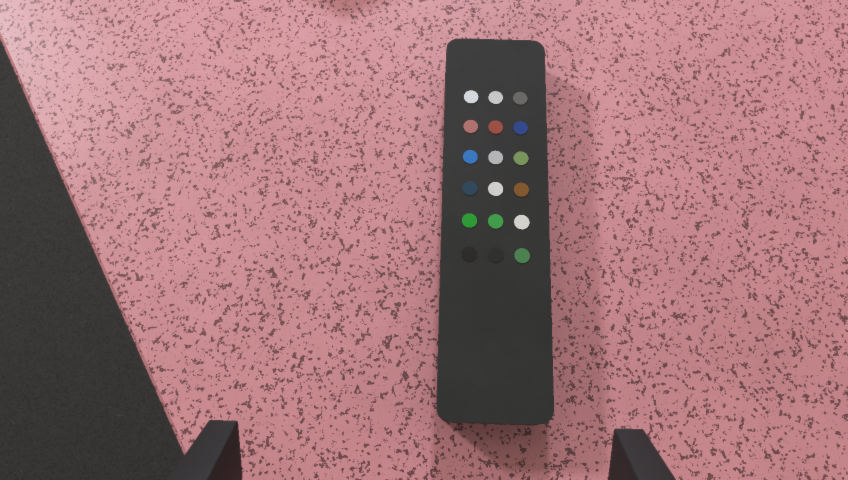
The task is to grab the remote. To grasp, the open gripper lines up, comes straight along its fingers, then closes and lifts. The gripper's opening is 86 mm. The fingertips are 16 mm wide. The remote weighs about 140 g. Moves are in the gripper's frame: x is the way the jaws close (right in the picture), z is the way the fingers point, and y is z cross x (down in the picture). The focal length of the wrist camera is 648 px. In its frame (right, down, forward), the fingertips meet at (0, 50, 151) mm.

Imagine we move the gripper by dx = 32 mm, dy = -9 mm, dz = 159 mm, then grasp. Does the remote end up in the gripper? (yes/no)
yes

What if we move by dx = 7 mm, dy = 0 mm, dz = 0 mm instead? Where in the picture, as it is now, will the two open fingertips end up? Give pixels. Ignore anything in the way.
(268, 451) and (639, 459)

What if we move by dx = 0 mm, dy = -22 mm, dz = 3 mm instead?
(237, 360) and (616, 367)

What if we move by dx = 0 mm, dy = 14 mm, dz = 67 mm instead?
(299, 364) and (553, 370)
